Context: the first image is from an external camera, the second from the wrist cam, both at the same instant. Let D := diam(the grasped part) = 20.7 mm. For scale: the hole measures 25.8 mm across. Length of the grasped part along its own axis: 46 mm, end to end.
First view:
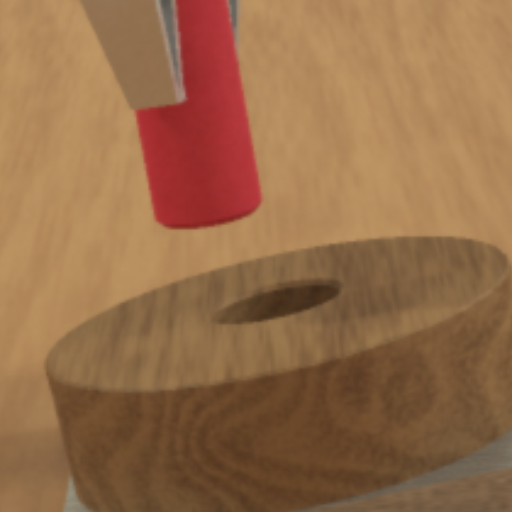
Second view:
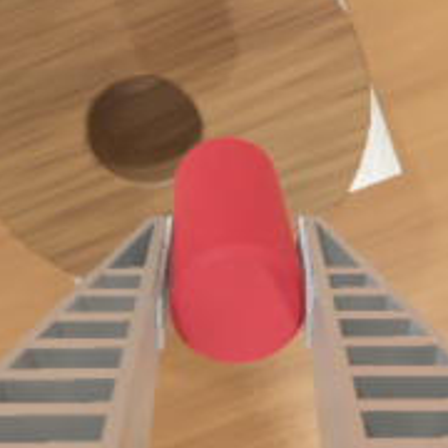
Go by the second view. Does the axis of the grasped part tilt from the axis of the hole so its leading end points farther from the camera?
Yes

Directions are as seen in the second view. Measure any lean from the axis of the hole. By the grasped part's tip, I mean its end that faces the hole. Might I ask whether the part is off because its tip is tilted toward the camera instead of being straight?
No

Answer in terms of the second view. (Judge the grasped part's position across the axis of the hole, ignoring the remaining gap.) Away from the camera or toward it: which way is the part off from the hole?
away

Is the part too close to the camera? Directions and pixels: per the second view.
No.

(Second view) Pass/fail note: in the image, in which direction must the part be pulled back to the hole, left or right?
Left
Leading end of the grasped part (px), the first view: x=209, y=215
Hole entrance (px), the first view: x=274, y=301
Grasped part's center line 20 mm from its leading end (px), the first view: x=191, y=113
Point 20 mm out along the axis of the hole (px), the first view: x=252, y=202
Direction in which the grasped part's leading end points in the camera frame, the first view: [0.17, 0.96, 0.22]
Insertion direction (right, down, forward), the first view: [0.21, 0.96, 0.20]
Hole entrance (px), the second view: x=145, y=133
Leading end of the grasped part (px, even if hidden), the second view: x=226, y=183
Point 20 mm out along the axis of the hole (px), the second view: x=140, y=172
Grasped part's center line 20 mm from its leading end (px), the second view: x=230, y=228
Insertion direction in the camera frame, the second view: [-0.10, -0.41, 0.91]
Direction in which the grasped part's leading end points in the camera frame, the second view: [-0.10, -0.36, 0.93]
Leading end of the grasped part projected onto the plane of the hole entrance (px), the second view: x=221, y=138
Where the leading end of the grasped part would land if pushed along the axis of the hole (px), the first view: x=235, y=328

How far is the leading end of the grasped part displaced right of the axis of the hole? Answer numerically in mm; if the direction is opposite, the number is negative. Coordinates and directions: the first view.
-8.5

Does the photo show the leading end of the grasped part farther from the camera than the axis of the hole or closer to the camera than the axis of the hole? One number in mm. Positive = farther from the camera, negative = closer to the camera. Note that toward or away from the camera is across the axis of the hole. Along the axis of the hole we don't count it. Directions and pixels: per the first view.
-14.8

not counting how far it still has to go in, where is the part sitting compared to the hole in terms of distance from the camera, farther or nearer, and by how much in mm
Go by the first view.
nearer, 14.8 mm
